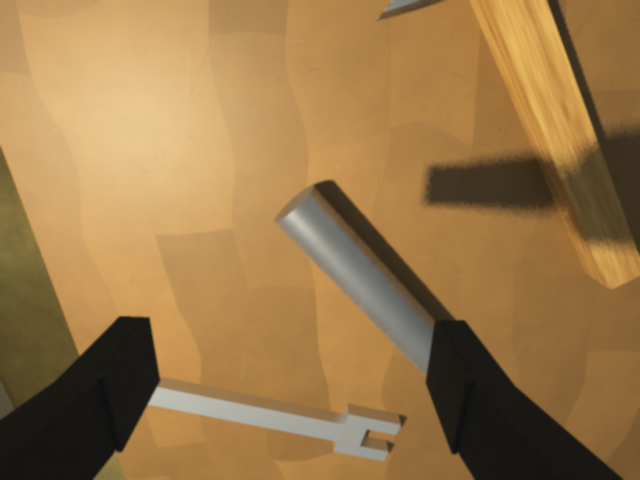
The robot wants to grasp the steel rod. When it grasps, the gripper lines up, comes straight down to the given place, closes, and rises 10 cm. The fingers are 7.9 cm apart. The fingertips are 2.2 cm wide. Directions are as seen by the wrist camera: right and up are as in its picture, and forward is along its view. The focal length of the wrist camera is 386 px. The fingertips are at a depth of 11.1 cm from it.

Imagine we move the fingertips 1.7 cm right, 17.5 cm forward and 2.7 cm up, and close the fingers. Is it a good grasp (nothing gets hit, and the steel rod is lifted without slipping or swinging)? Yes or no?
No

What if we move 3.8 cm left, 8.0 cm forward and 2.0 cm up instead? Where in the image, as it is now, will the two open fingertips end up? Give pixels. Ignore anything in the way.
(147, 263) and (307, 265)

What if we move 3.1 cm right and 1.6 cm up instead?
(262, 295) and (534, 298)

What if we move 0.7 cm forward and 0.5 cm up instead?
(166, 326) and (423, 328)

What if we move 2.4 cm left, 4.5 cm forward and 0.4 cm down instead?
(143, 327) and (339, 329)

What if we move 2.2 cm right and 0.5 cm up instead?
(233, 330) and (506, 333)

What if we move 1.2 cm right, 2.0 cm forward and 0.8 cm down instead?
(215, 355) and (446, 358)

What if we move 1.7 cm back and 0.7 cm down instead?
(126, 398) and (448, 400)

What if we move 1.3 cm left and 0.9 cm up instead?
(109, 317) and (383, 320)
